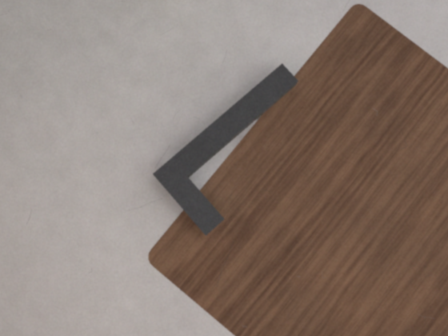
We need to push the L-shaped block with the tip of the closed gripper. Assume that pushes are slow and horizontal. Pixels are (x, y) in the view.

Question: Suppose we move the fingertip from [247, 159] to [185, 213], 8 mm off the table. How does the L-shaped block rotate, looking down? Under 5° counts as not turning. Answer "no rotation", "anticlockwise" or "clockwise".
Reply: clockwise
